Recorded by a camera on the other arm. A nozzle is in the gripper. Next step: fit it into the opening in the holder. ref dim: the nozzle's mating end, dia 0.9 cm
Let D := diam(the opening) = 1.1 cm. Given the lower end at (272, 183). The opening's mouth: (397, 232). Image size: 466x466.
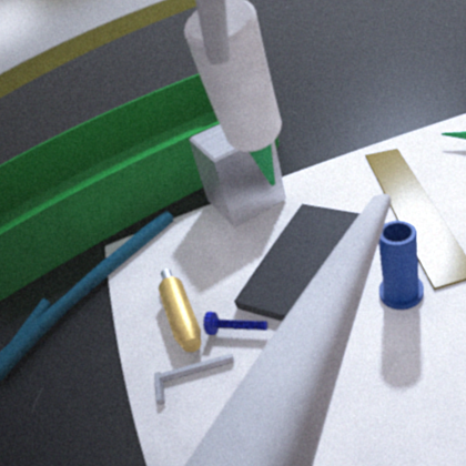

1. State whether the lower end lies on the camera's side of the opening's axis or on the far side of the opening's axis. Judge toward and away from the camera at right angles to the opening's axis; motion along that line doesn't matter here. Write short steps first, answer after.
Lower end at (272, 183), opening at (397, 232)
Gap along the axis ≈ 30.1 mm
Pushed straight in, it lands at (290, 252)
Its miss has a component of 2.6 px towards the camera
Scale that way ≈ 1.82 px/mm
Offset = 2.6 / 1.82 = 1.4 mm
So: Camera's side
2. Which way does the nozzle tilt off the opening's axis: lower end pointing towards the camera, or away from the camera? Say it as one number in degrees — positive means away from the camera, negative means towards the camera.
26
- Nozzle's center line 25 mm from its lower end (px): (257, 139)
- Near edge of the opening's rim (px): (400, 241)
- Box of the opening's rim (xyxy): [382, 222, 412, 242]
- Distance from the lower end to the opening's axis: 40.0 mm
